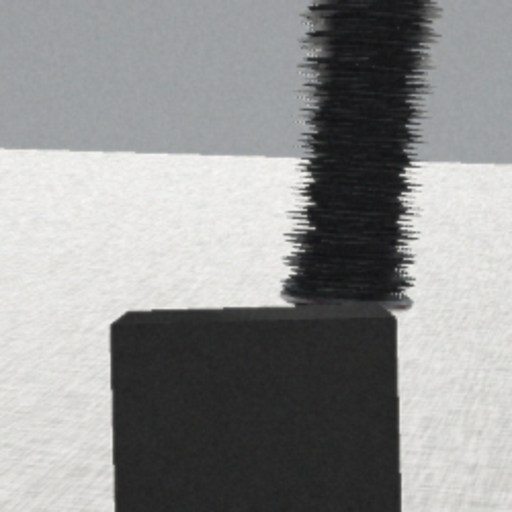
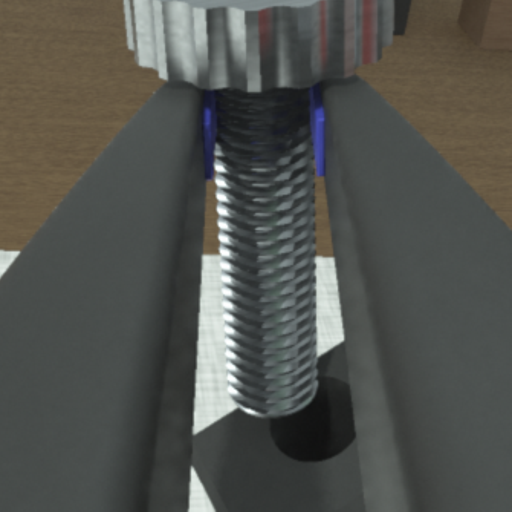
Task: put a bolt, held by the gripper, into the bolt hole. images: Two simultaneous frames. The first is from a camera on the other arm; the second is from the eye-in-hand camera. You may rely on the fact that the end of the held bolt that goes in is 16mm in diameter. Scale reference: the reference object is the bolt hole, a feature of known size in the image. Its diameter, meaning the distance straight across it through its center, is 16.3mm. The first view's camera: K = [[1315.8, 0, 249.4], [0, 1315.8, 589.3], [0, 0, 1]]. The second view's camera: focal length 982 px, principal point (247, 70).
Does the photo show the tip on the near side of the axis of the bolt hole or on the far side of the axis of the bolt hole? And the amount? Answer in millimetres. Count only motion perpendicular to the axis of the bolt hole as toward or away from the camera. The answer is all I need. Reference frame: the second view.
Far side, 7.1 mm
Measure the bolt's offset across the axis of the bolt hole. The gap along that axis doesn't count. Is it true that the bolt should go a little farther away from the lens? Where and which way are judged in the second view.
No
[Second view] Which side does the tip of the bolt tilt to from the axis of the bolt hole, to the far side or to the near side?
Near side
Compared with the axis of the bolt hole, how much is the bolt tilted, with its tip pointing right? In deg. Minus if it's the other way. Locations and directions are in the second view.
-17
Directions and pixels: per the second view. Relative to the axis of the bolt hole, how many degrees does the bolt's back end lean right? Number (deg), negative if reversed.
17
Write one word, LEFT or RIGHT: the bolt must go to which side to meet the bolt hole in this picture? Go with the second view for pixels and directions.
RIGHT
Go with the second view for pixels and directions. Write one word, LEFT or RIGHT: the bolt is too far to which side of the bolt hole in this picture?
LEFT
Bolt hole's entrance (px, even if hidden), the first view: (280, 325)
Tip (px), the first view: (345, 304)
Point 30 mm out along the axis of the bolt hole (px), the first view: (273, 58)
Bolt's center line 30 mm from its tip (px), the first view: (370, 22)
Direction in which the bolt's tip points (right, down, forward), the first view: [-0.07, 0.95, 0.32]
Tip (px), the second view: (272, 387)
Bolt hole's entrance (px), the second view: (315, 417)
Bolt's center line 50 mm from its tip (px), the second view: (263, 130)
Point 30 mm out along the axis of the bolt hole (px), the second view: (268, 306)
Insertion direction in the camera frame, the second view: [0.28, 0.77, 0.58]
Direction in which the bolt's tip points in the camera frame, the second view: [0.04, 0.91, 0.41]
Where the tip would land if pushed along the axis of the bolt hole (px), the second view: (277, 397)
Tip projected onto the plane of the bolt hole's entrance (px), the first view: (346, 330)
